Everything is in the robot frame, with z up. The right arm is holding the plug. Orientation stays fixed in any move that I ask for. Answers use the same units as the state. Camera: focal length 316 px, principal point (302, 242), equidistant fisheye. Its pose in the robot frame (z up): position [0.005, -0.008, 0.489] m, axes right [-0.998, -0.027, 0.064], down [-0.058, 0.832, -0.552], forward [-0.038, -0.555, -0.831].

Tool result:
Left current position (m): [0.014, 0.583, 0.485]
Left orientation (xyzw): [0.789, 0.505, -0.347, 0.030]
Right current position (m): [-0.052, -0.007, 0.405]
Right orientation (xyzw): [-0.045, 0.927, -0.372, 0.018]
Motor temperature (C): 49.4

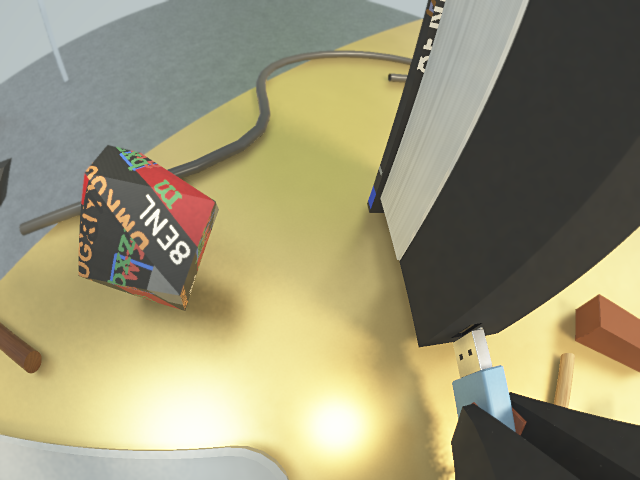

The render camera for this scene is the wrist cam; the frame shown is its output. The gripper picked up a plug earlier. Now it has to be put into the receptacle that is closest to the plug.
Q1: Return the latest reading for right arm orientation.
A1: [-0.045, 0.927, -0.372, 0.018]
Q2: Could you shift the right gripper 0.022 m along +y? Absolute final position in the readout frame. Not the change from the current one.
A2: [-0.052, 0.015, 0.405]
